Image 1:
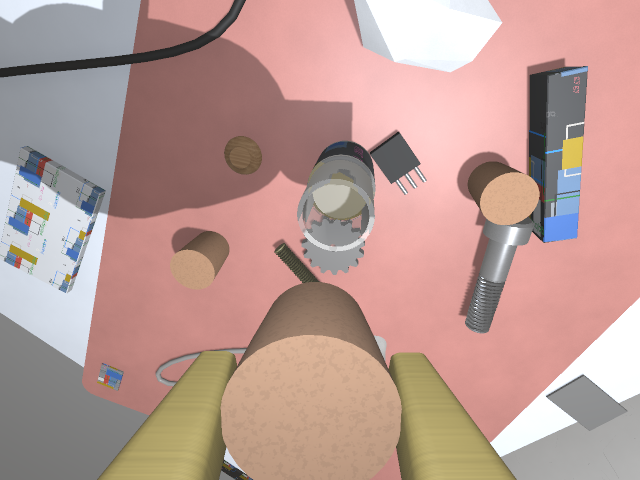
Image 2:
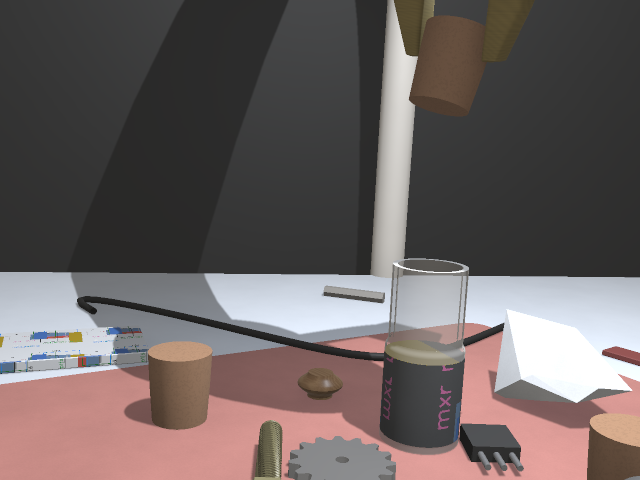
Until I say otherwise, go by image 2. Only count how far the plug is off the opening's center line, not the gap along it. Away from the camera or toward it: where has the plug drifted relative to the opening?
Toward it
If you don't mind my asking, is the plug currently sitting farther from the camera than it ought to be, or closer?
closer
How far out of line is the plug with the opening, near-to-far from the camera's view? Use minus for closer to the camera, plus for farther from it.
-3.8 mm
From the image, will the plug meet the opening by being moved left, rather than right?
No
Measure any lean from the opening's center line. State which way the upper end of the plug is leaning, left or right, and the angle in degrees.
Right, 12.0 degrees
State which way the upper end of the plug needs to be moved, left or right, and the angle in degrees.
Left, 12.0 degrees
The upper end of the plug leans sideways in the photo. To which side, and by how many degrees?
Right, 12.0°
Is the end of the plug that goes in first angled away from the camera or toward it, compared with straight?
toward
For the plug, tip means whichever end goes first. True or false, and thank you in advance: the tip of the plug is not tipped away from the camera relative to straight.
True
